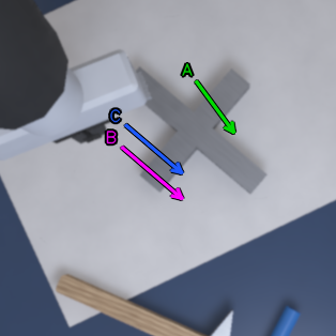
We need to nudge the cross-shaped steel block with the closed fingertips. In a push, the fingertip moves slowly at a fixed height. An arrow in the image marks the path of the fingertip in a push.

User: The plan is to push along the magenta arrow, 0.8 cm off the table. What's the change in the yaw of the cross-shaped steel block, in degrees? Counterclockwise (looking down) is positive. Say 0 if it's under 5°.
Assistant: 35
